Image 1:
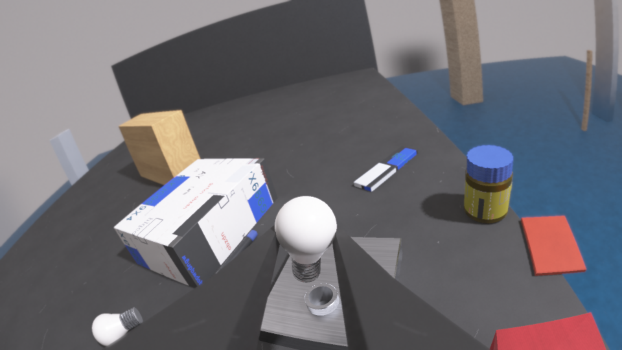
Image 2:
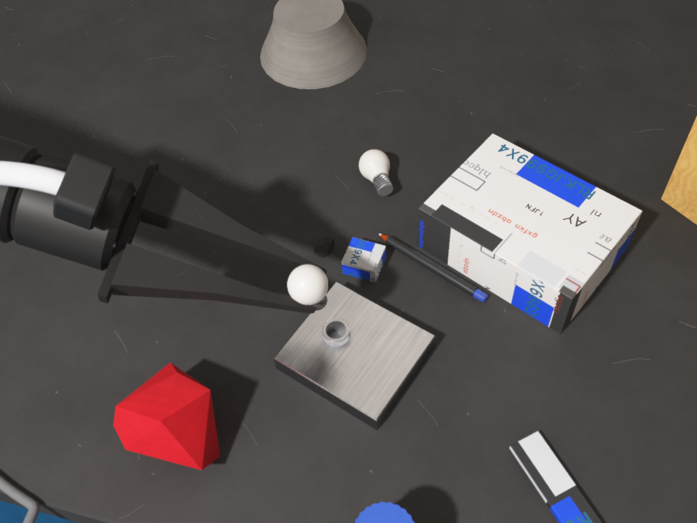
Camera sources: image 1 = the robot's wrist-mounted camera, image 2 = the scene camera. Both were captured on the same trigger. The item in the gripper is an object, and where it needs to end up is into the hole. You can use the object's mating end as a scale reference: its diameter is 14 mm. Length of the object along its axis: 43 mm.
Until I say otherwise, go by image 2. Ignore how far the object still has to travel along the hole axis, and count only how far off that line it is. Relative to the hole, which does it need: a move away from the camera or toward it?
toward
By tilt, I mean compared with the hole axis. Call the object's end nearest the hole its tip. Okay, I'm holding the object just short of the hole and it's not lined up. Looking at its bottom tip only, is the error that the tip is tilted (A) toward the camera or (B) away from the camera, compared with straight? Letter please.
B
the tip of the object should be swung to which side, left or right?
left
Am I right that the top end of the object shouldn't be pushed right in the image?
No
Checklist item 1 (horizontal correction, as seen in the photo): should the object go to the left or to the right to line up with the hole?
Right
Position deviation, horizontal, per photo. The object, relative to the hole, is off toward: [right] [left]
Left
